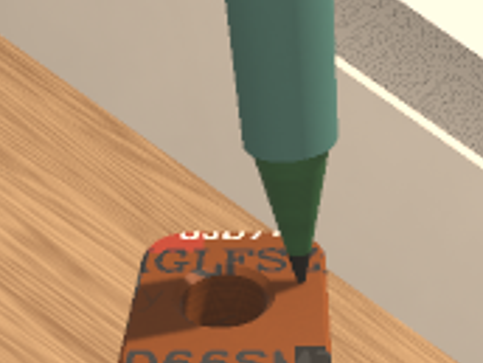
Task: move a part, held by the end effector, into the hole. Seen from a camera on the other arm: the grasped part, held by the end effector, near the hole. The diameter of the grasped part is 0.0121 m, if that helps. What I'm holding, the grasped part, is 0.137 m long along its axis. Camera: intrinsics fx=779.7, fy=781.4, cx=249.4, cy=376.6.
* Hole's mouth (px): (223, 294)
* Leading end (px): (301, 281)
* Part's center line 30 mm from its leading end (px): (285, 74)
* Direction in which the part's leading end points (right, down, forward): [0.11, 0.74, 0.66]
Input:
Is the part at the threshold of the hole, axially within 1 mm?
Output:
Yes
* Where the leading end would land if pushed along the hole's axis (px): (301, 282)
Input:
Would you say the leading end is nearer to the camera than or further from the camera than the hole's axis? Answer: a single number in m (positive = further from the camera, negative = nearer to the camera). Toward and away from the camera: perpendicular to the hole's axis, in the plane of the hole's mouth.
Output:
+0.002
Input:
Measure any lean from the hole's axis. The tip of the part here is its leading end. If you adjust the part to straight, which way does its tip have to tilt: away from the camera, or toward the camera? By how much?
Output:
Away from the camera, 2 degrees
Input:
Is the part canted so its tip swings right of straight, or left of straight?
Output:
Right
